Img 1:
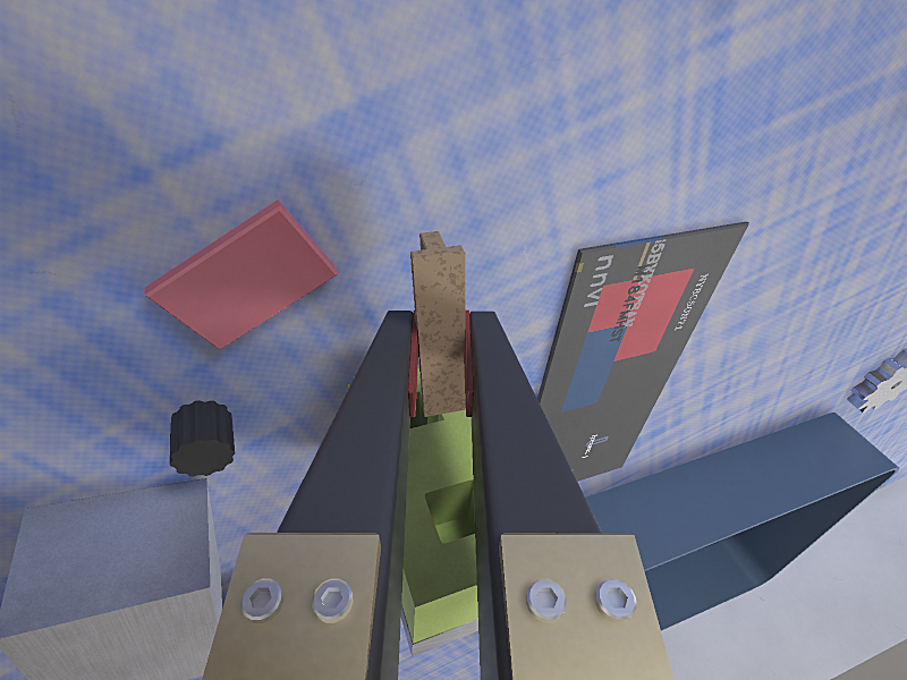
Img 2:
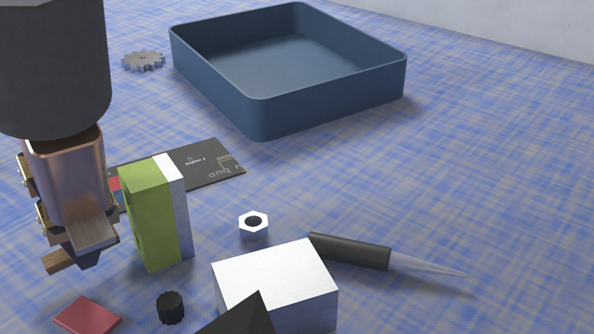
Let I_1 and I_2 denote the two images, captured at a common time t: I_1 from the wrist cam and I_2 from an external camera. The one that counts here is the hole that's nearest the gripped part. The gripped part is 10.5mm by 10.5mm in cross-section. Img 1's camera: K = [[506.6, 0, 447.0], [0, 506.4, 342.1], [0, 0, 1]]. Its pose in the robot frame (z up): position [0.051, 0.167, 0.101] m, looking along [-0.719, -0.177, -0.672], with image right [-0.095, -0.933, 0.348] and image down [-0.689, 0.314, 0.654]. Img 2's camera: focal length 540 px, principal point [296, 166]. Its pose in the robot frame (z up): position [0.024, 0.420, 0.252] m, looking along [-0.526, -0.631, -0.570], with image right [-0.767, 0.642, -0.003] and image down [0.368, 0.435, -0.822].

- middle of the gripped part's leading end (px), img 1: [441, 399]
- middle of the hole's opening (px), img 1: [417, 408]
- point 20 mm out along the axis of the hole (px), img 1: [418, 358]
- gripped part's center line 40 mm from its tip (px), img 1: [434, 264]
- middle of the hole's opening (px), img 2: [137, 241]
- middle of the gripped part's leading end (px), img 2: [117, 235]
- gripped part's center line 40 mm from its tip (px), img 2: [54, 264]
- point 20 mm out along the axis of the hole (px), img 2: [105, 252]
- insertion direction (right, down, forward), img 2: [0.86, -0.29, 0.41]
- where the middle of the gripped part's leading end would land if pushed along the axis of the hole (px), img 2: [133, 229]
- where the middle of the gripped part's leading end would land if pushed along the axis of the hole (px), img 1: [439, 424]
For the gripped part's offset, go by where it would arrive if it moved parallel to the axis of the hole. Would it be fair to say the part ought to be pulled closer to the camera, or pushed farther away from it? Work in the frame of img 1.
pushed
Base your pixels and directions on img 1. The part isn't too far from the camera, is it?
No, it isn't.
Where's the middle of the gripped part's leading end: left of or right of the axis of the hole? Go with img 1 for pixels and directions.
right
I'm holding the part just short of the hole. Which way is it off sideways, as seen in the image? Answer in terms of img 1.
Right.
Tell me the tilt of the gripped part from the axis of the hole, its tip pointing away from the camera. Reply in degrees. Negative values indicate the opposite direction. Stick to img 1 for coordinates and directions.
-4
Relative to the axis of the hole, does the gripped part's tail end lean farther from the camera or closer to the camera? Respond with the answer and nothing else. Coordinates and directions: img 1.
farther
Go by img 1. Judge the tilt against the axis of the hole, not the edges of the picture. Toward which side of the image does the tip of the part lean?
Right
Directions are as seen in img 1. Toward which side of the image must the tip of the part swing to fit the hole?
Left
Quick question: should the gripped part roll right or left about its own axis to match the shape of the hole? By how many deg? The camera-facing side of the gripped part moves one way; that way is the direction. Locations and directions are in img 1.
right, 8°
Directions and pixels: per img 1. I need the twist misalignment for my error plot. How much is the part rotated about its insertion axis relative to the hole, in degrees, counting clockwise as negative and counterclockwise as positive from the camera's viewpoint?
-8°
